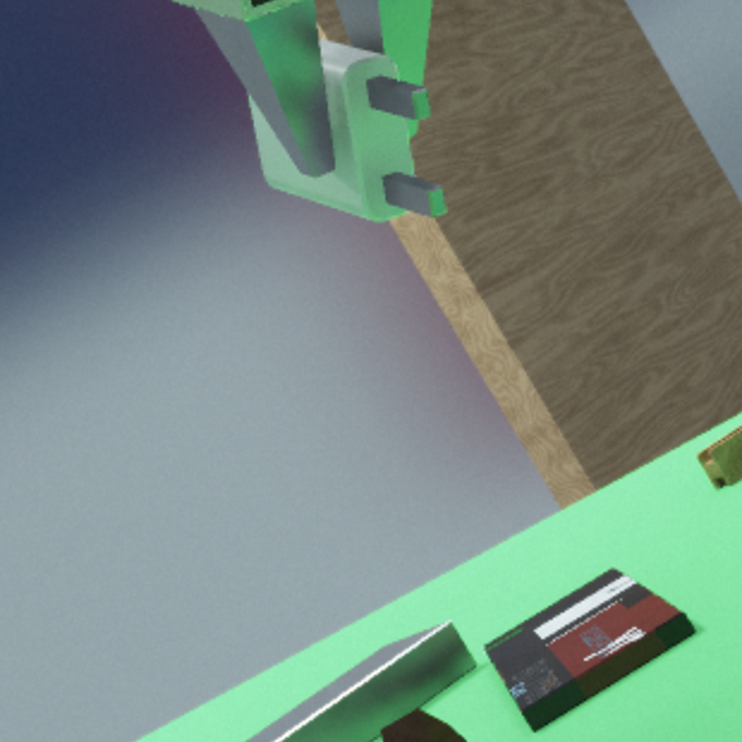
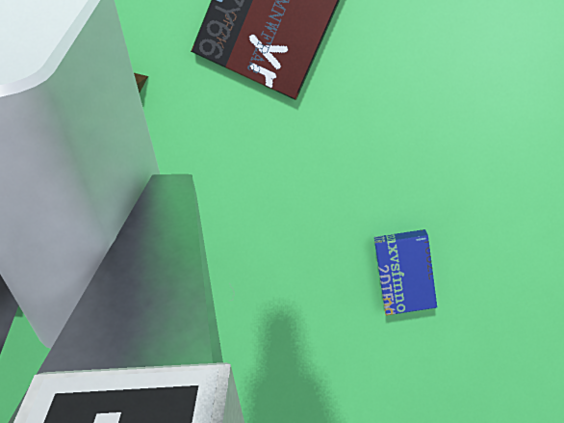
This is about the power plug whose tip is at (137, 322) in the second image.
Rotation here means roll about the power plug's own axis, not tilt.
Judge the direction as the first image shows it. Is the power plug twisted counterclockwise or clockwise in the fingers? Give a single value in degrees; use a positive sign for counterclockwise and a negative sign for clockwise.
-5
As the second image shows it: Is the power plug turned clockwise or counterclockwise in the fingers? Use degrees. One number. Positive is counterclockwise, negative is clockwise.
5
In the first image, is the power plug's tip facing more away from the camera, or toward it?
toward
